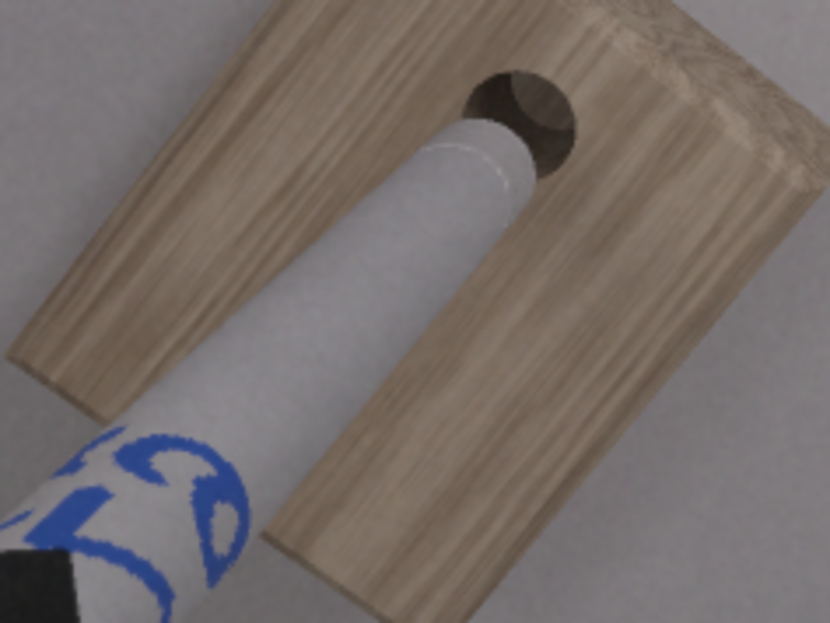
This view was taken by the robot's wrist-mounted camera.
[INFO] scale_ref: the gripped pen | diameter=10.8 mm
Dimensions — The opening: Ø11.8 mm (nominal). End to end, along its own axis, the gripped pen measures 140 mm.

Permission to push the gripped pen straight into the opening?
Yes. It's lined up and straight, so guide it straight in.

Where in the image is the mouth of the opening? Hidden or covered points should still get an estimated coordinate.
(519, 126)

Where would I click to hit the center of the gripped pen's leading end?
(480, 171)

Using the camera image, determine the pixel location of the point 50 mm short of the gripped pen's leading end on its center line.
(345, 312)

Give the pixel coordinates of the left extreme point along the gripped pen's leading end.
(434, 172)

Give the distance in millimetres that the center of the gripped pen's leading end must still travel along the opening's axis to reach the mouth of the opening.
20.3 mm

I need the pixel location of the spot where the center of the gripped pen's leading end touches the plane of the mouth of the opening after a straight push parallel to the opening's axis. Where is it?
(519, 130)

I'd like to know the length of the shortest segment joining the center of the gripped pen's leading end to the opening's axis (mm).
0.4 mm
